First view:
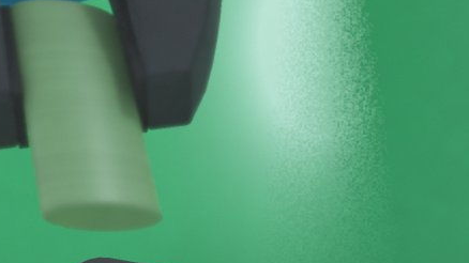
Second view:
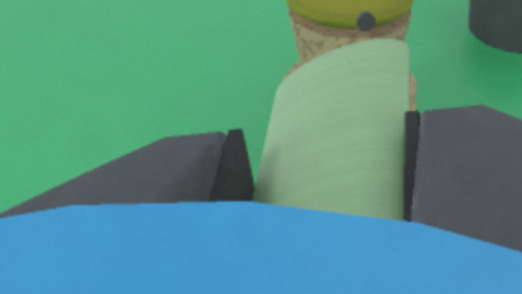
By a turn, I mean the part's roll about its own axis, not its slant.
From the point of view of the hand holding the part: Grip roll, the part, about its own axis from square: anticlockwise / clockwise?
Anticlockwise
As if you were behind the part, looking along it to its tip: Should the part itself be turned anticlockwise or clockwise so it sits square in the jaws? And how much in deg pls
17° clockwise
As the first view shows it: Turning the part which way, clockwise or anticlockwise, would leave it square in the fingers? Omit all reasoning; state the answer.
Anticlockwise
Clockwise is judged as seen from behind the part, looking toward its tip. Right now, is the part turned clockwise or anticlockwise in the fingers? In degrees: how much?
17° anticlockwise
